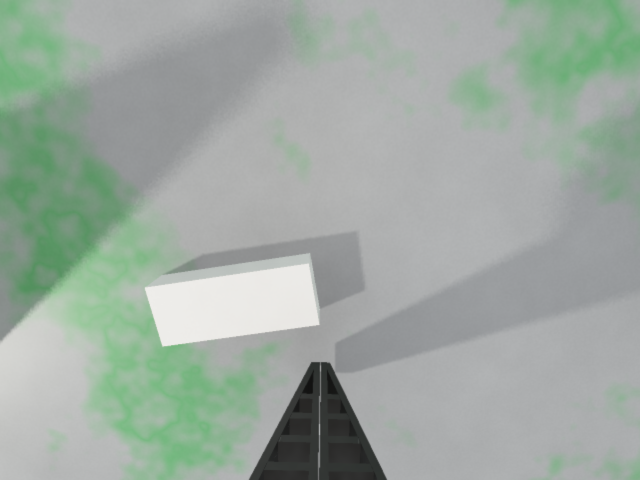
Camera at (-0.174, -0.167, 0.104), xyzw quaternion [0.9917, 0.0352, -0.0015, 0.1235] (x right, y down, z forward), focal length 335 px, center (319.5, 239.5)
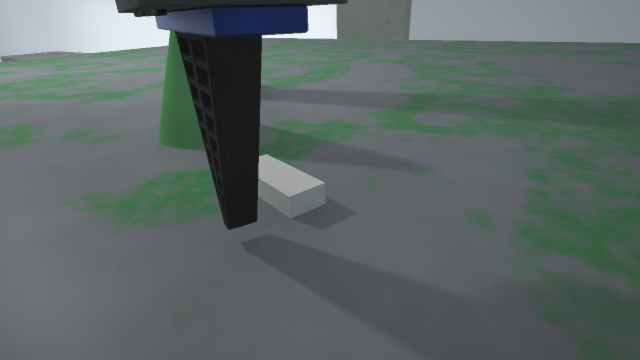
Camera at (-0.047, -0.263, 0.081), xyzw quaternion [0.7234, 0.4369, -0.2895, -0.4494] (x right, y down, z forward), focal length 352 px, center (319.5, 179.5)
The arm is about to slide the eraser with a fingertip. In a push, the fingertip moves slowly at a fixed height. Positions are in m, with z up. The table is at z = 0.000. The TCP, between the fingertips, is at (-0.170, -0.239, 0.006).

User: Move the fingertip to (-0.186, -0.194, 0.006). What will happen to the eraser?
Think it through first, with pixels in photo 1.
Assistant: The push goes from (320, 377) to (275, 245).
In photo 1, it goes mostly up.
The center of mass is at (237, 299).
The push's line passes right of the center of mass.
Pushing up, right of the center of mass, turns it counterclockwise.
Answer: It slides, and turns counterclockwise by about 55° (seen from above).
